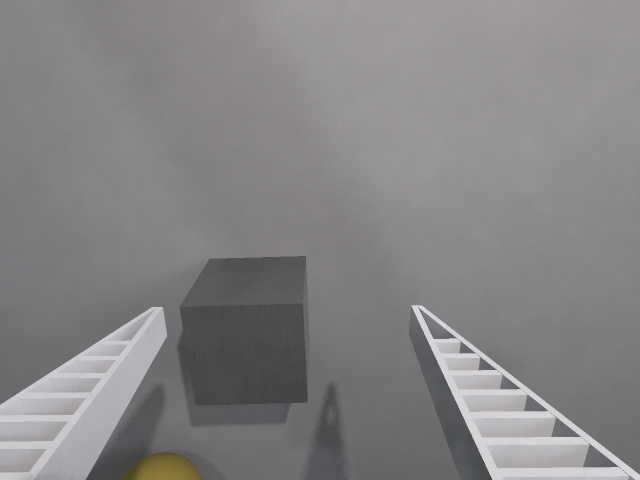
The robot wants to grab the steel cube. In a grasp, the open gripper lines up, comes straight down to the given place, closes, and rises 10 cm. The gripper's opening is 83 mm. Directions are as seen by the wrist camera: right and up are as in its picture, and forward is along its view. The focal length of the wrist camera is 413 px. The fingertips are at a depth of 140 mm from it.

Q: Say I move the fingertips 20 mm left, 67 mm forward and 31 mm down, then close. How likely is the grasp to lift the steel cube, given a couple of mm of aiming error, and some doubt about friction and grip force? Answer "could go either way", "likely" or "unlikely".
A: could go either way

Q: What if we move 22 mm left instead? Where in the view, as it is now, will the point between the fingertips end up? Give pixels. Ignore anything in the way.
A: [224, 320]

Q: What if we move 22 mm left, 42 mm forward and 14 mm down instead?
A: [246, 332]

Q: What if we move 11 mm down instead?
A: [287, 354]
